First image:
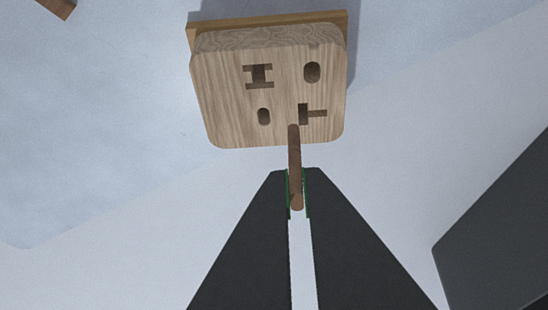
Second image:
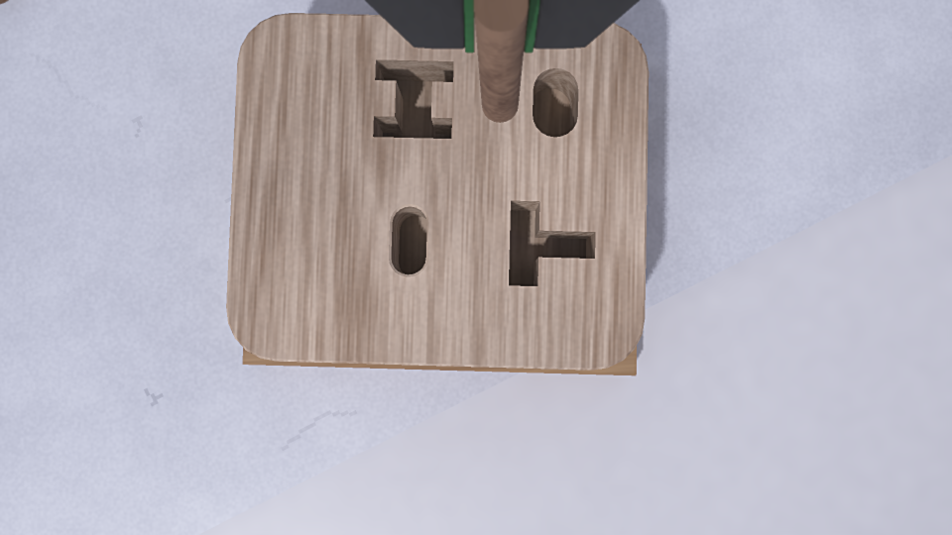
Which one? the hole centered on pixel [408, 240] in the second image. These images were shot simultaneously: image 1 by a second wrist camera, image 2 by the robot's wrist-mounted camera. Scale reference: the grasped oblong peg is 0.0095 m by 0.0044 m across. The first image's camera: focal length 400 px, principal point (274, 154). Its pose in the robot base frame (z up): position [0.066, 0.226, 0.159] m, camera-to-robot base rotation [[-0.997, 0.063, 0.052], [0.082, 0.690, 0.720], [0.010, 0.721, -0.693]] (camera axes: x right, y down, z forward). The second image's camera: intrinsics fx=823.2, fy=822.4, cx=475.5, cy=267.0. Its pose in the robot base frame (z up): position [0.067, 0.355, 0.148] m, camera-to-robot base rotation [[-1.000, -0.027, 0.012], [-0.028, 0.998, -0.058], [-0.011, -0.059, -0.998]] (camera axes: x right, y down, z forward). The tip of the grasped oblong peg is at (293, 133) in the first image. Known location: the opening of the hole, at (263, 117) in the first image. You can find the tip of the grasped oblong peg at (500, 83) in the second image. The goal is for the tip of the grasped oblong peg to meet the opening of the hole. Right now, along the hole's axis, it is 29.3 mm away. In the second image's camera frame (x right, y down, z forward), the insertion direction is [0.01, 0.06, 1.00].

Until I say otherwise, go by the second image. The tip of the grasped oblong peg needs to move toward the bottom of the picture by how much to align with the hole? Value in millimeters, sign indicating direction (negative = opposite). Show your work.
Leading end at (500, 83), hole at (408, 240)
Gap along the axis ≈ 29.3 mm
Pushed straight in, it lands at (496, 136)
Its miss has a component of 103.5 px toward the top of the picture
Scale that way ≈ 6.46 px/mm
Offset = 103.5 / 6.46 = 16.0 mm
=> 16.0

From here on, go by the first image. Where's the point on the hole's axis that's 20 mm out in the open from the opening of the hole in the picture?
(263, 148)

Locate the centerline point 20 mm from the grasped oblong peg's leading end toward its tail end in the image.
(295, 174)

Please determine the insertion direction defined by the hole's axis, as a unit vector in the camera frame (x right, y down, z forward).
[-0.01, -0.72, 0.69]

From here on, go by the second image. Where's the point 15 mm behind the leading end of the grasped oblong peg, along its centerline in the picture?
(500, 41)

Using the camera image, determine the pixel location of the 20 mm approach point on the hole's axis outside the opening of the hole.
(394, 226)

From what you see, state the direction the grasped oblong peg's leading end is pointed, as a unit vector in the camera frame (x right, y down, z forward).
[0.03, 0.05, 1.00]

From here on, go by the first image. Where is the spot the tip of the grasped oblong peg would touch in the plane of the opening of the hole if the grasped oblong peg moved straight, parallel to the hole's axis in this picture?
(290, 85)

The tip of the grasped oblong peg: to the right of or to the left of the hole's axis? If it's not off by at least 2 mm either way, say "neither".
right

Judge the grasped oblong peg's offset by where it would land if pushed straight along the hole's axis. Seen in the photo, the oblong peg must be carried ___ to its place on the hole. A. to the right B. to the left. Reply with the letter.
B
